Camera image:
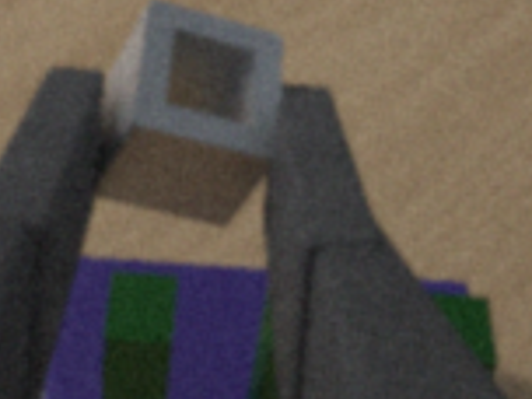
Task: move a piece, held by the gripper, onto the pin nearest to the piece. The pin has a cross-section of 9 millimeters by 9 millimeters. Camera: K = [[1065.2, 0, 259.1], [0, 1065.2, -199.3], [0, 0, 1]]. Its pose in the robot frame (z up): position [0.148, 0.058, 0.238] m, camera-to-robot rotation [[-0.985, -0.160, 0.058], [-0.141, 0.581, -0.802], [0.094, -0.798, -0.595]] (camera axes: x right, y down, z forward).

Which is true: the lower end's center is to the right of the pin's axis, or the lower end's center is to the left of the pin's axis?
right

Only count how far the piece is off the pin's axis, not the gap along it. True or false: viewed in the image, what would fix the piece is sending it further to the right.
False

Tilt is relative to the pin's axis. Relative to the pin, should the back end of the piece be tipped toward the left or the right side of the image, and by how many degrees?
Toward the left side, 17 degrees

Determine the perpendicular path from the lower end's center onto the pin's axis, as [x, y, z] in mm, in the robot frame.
[1.3, 2.6, 0.0]

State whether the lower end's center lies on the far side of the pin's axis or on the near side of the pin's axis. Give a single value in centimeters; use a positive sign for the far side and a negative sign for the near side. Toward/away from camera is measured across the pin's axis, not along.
0.24

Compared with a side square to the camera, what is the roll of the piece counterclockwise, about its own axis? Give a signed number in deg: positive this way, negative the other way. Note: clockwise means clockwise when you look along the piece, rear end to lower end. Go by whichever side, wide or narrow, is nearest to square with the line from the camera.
23

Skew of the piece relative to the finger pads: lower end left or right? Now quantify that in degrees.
left, 17°

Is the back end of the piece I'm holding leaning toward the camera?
Yes.

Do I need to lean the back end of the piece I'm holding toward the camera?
No.
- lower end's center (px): (165, 148)
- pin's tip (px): (141, 305)
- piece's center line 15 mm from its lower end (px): (211, 77)
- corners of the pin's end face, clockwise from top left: (111, 270), (178, 275), (173, 342), (102, 338)
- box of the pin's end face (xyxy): [102, 270, 178, 342]
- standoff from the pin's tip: 3.08 cm
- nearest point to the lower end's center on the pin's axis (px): (149, 166)
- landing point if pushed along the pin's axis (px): (156, 288)
